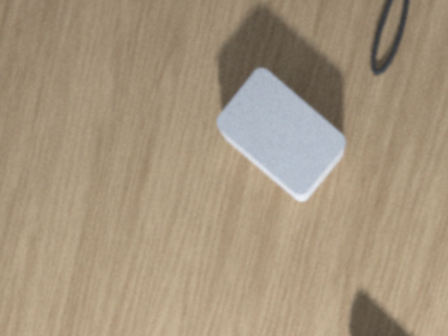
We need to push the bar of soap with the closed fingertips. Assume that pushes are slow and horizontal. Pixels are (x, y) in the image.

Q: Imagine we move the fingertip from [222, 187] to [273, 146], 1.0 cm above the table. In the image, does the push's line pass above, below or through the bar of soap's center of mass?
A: Through it

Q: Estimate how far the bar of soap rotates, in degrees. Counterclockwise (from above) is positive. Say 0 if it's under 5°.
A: 0
